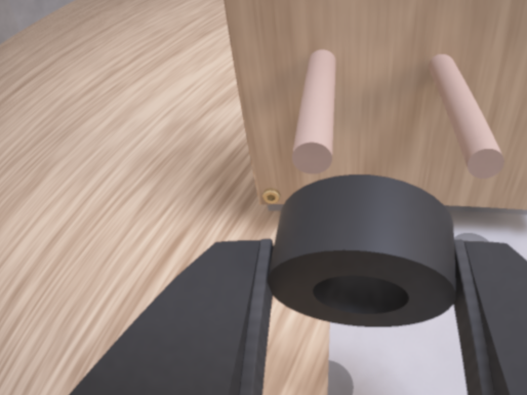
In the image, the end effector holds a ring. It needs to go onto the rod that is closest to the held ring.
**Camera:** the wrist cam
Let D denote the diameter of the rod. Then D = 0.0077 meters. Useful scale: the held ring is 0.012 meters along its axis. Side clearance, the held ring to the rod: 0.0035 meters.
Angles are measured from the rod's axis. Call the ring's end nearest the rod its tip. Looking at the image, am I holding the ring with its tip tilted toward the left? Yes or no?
No

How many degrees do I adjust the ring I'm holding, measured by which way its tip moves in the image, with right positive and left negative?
-5°

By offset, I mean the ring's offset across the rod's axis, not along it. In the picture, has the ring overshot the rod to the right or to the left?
It has overshot to the right.

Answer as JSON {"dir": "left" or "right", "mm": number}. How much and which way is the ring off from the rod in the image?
{"dir": "right", "mm": 9.8}

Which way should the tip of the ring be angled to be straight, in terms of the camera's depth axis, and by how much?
Away from the camera, 12°

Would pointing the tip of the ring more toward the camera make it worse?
Yes

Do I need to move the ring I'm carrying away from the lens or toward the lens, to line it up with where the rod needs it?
I need to move it toward the lens.

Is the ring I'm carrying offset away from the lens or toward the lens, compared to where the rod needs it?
It's offset away from the lens.
